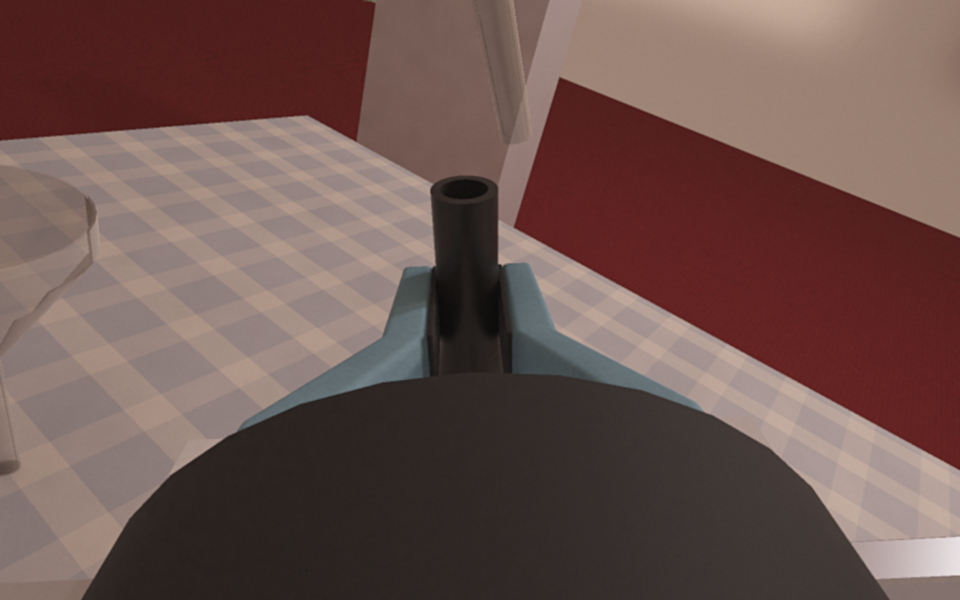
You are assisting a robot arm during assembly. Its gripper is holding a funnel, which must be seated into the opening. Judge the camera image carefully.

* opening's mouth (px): (464, 189)
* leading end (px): (516, 138)
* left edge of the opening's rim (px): (440, 189)
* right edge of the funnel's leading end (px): (532, 135)
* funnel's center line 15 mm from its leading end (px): (503, 62)
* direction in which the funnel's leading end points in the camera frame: [0.20, 0.81, 0.55]
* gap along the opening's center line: 7.9 mm
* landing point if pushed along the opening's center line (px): (516, 174)
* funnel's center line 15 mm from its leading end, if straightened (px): (518, 60)
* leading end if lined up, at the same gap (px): (462, 151)
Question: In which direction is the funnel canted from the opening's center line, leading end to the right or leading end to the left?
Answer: right
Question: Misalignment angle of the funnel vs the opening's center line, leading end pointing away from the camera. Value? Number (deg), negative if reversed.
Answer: -1
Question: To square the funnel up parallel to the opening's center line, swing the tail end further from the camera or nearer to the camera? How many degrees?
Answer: nearer, 1 deg
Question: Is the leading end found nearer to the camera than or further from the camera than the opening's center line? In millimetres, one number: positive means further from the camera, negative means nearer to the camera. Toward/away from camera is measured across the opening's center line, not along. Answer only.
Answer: 6.9
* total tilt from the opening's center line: 11 deg
